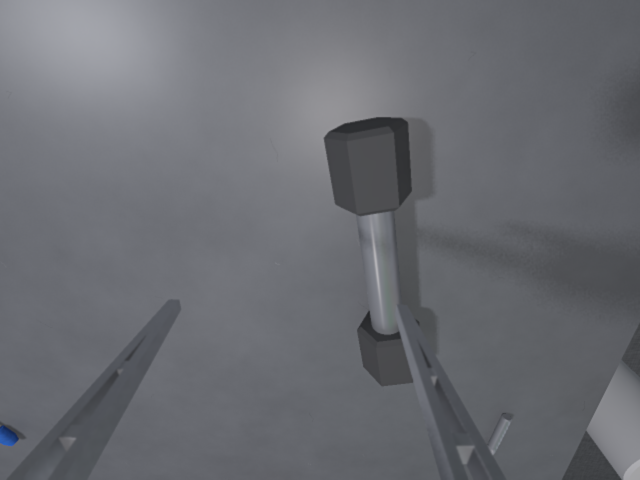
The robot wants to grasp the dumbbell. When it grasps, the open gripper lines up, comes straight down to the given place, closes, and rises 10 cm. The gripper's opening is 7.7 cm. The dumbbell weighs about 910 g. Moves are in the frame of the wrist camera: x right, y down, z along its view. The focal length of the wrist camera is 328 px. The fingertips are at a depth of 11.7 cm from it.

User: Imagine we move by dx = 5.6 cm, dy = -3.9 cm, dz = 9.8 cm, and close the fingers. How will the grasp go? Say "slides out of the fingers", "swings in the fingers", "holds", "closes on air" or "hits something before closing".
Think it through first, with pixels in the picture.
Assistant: Open fingertips: (329, 214) and (446, 217)
Their height above the table: 1.5 cm
Way in: clear.
The fingers overlap it by 1.7 cm from their tips.
Width at the pads: 2.4 cm
Once gripped, the pads press on it about 10° from head-on.
Weight: about 910 g
Center of mass: (381, 268), 3.8 cm horizontally from the middle of where it's gripped
That's more twist than the pads can resist.
Answer: swings in the fingers

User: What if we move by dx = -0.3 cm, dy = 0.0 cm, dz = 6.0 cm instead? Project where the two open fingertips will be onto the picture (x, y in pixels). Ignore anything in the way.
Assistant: (221, 282) and (363, 285)

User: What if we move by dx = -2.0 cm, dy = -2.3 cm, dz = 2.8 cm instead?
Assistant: (161, 241) and (335, 245)
